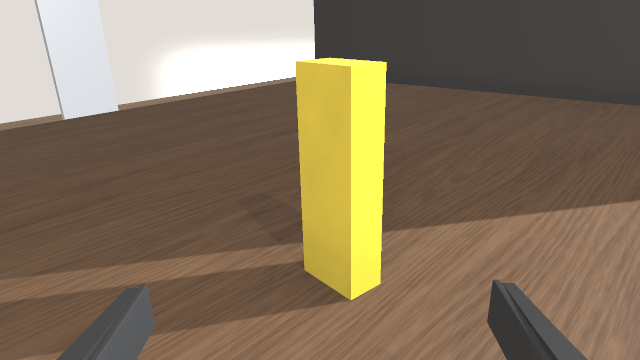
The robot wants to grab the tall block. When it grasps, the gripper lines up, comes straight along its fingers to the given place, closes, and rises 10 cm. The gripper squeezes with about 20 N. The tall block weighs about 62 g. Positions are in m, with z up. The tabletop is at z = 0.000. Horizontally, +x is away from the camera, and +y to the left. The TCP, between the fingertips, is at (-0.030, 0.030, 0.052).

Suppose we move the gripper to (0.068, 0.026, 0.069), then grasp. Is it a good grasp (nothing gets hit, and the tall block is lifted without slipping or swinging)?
Yes.

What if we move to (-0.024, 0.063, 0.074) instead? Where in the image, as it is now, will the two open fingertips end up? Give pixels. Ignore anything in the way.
(15, 220) and (356, 214)

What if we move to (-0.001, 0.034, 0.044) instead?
(173, 268) and (439, 264)

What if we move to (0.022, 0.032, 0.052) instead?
(195, 217) and (429, 213)

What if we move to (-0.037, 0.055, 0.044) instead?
(48, 346) and (393, 343)
